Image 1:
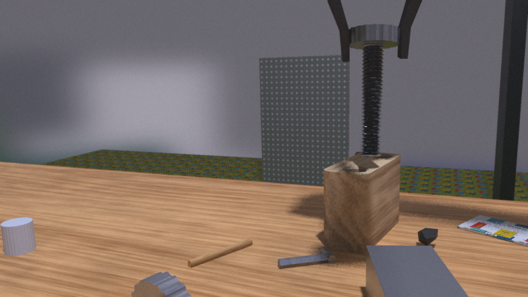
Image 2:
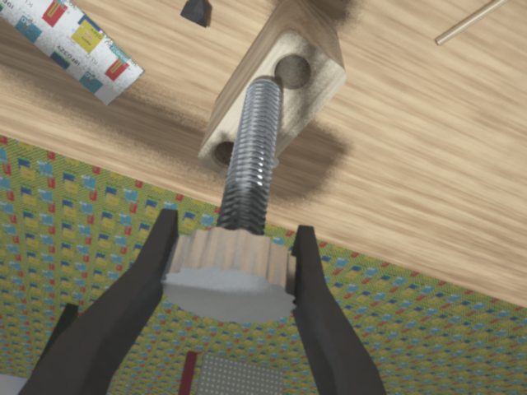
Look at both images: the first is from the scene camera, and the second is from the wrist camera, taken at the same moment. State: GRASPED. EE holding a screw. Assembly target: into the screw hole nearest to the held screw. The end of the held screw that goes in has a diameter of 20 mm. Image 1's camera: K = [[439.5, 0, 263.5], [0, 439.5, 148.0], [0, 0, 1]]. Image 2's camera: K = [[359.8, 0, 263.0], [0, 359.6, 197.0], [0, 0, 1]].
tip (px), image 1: [370, 156]
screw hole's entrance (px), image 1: [355, 169]
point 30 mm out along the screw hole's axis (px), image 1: [356, 137]
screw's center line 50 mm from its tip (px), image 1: [371, 103]
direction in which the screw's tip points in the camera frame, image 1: [-0.02, 1.00, 0.05]
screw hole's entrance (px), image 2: [292, 74]
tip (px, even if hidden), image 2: [264, 93]
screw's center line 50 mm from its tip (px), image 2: [252, 158]
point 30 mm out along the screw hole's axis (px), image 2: [291, 102]
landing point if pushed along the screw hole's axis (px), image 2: [265, 84]
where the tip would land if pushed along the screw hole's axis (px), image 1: [370, 167]
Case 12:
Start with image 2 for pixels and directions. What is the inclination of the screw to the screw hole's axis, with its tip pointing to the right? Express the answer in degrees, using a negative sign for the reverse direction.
2
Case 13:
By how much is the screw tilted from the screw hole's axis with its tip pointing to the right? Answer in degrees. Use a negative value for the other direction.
2
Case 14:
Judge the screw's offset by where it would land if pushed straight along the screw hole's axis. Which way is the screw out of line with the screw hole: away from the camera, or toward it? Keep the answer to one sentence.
It is out of line away from the camera.
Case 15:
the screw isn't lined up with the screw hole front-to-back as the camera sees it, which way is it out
back, away from the camera
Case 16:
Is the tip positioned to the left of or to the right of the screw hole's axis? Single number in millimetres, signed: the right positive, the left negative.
-15
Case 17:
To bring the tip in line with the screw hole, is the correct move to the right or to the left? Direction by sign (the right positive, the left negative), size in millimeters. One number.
15
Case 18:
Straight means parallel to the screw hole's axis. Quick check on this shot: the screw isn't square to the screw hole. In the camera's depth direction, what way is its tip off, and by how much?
Toward the camera, 8°
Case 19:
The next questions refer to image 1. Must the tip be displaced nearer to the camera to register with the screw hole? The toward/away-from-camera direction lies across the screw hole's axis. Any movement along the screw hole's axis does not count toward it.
yes
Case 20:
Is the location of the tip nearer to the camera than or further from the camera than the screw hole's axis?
further
